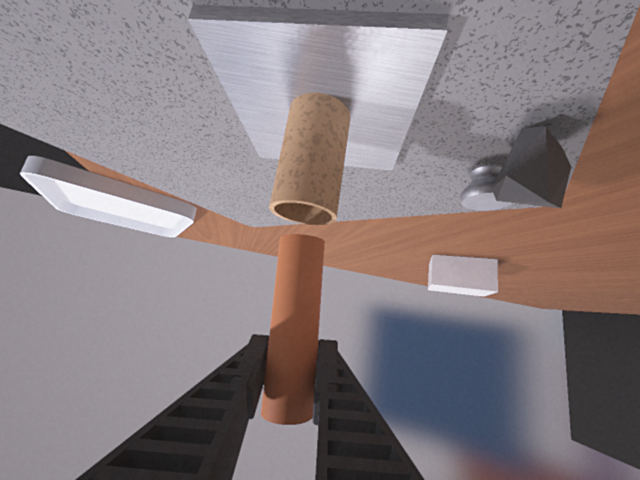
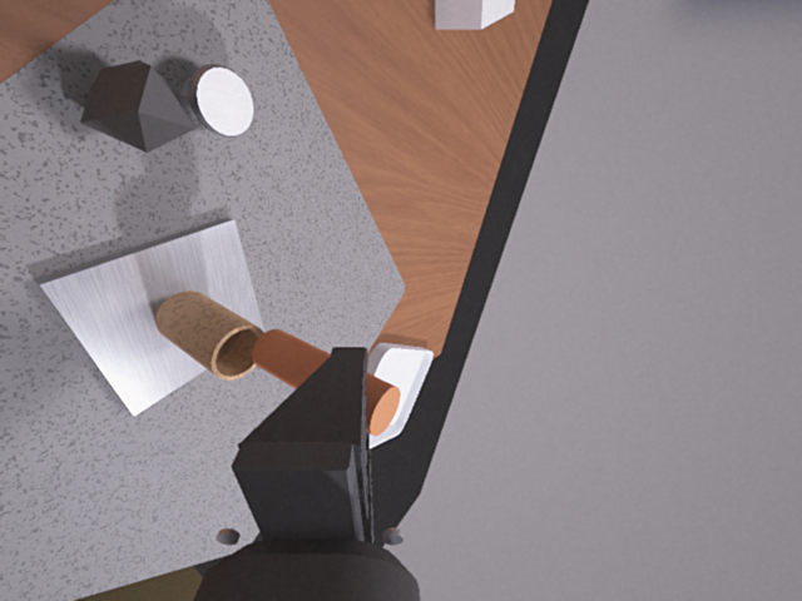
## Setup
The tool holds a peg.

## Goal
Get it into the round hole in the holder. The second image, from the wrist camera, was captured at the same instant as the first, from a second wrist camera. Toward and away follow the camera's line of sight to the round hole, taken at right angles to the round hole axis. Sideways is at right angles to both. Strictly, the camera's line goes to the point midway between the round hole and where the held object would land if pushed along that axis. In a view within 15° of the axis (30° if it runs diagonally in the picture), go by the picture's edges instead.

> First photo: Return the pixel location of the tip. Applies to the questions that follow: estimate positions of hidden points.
[302, 240]
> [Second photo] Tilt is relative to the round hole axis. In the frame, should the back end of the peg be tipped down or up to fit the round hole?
down
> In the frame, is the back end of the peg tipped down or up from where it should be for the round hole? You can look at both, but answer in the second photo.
up
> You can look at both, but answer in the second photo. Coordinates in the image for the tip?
[270, 348]
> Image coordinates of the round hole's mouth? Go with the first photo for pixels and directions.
[303, 214]
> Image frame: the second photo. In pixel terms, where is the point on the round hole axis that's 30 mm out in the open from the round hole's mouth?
[283, 381]
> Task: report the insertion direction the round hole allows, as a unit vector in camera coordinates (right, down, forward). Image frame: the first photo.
[0.15, -0.96, 0.24]
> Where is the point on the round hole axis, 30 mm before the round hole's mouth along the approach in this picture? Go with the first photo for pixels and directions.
[290, 285]
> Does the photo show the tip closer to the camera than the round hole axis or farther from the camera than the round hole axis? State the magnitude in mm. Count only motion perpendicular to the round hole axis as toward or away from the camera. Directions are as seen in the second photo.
Farther, 4.7 mm
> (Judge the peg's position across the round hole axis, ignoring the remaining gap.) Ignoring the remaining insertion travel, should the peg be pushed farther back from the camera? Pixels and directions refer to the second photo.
No.
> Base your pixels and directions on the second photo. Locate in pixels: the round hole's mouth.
[241, 352]
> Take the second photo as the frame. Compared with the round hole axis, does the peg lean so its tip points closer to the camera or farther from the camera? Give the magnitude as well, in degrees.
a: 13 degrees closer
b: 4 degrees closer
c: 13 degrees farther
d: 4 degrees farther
d
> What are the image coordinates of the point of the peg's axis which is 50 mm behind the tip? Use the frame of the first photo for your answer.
[292, 359]
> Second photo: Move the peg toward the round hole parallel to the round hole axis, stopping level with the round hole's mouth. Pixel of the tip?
[259, 341]
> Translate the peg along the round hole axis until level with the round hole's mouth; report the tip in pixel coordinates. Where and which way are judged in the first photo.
[305, 221]
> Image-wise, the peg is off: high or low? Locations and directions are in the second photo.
High
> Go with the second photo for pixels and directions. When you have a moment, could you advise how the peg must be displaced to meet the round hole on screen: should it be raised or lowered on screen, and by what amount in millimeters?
Lowered, 9.0 mm
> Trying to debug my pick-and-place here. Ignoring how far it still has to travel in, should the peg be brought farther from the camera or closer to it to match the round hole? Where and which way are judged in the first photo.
Closer
